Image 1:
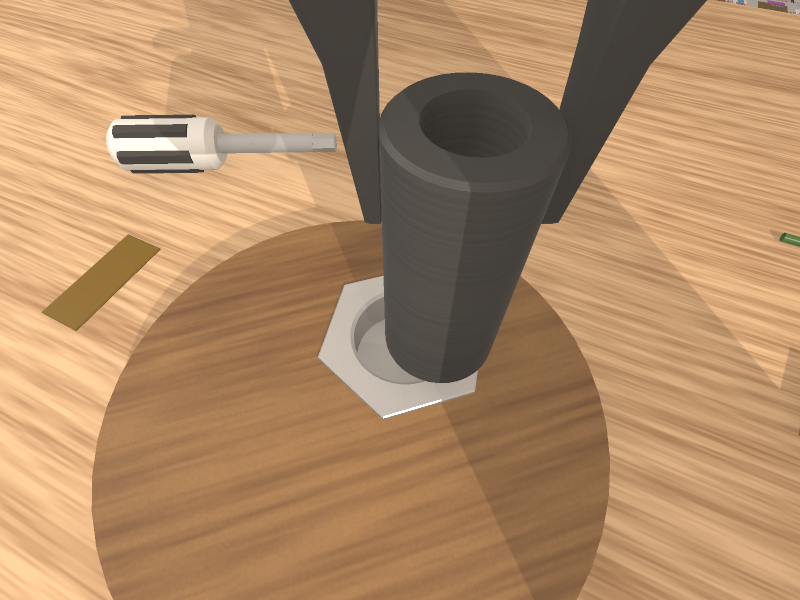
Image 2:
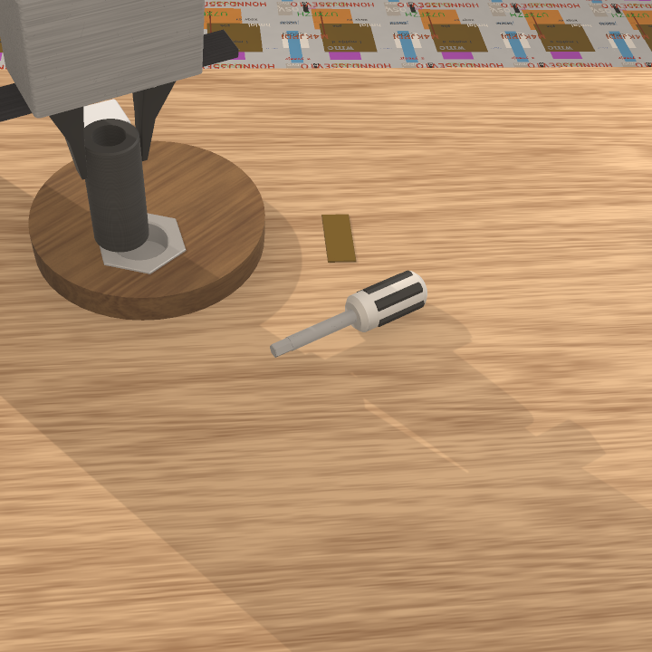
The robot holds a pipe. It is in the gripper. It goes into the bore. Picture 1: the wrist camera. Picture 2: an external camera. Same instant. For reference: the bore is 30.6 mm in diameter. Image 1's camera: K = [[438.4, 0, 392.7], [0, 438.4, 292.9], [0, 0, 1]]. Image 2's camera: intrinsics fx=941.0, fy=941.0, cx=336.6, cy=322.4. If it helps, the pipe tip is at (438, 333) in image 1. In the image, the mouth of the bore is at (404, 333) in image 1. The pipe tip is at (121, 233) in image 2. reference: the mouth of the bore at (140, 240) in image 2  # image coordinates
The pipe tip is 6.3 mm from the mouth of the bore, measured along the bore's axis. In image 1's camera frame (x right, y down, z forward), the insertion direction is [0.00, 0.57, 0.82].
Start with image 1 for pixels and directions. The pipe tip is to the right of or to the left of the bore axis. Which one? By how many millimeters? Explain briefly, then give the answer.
Leading end at (438, 333), bore at (404, 333)
Gap along the axis ≈ 6.3 mm
Pushed straight in, it lands at (436, 343)
Its miss has a component of 32.8 px to the right
Scale that way ≈ 3.37 px/mm
Offset = 32.8 / 3.37 = 9.7 mm
Answer: 9.7 mm right

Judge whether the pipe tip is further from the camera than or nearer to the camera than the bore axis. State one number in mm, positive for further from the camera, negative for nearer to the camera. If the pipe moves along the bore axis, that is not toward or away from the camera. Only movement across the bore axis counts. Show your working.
Image 1: leading end at (438, 333), bore at (404, 333)
Image 2: leading end at (121, 233), bore at (140, 240)
Let g be the gap along the axis, d the offset away from image 1's camera, and s the offset to the right in image 1
s ≈ 9.7 mm
In image 1 it looks 0.5 mm out along the axis: 0.49 g + 0.87 d - 0.07 s = 0.5
In image 2 it looks 4.6 mm out along the axis: 0.73 g - 0.67 d - 0.15 s = 4.6
Solving: g = 6.3 mm, d = -2.2 mm
Answer: -2.2

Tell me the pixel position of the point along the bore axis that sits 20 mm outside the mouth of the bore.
(406, 295)

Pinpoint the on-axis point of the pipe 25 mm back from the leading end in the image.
(447, 281)

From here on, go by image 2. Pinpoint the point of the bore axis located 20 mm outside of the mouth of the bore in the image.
(137, 213)

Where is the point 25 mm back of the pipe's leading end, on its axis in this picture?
(117, 199)

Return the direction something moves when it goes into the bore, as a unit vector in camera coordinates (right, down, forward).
[-0.07, 0.66, 0.75]

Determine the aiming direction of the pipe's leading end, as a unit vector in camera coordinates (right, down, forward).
[-0.07, 0.66, 0.75]

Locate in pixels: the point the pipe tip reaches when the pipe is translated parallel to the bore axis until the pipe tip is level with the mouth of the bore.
(122, 241)
